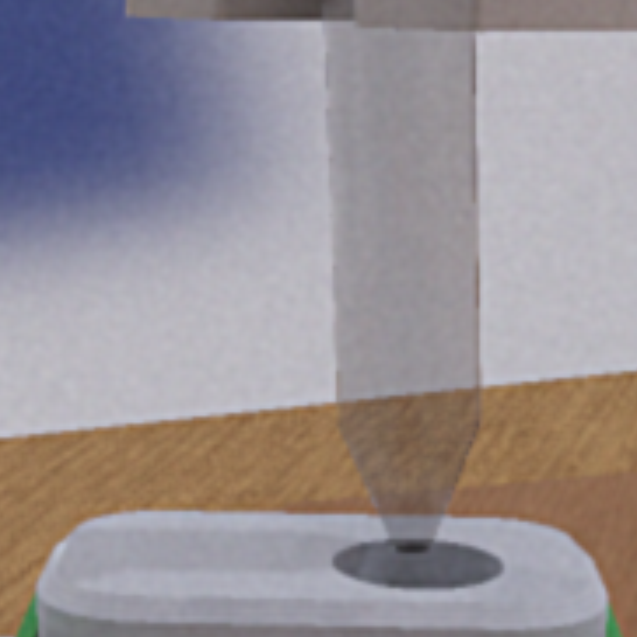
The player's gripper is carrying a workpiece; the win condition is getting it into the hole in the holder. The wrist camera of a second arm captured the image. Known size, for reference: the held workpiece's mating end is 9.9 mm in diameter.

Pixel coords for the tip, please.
(412, 548)
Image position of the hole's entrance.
(418, 563)
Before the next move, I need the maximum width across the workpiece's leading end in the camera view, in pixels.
35
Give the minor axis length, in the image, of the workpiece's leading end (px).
8
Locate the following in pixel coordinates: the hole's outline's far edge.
(418, 538)
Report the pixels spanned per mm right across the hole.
14.7
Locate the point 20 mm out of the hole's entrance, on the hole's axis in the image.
(428, 271)
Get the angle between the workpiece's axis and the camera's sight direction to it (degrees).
76
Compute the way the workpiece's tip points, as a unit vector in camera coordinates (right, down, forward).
[0.03, 0.97, 0.22]
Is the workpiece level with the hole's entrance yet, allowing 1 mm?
Yes
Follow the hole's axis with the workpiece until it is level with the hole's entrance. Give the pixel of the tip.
(412, 552)
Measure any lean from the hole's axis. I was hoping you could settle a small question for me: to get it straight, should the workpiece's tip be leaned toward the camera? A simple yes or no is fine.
No
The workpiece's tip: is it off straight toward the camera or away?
Toward, by 3°.
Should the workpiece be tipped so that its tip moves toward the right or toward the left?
Its tip should move toward the left.
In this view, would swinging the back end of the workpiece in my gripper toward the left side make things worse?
Yes
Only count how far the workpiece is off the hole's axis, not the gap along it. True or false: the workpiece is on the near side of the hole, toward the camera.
False
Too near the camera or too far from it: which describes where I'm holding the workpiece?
Too far from it.
